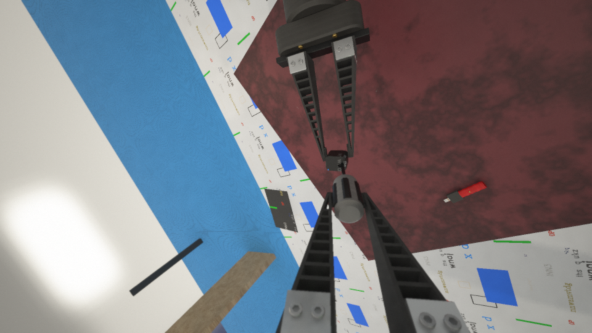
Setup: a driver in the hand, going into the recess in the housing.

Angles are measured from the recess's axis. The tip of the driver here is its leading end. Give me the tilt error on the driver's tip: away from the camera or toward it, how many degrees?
Away from the camera, 3°
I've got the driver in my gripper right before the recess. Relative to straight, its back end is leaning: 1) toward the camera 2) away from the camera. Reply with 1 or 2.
1
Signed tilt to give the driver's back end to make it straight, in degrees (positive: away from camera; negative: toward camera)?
+3°
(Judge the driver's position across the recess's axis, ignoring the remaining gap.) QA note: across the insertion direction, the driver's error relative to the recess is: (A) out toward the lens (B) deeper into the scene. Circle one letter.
A
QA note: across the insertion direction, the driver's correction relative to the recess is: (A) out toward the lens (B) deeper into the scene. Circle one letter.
B
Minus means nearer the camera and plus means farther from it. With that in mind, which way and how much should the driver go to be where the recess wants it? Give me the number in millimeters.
+3.2 mm
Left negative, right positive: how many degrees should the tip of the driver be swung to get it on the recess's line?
11°
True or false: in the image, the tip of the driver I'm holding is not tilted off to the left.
False
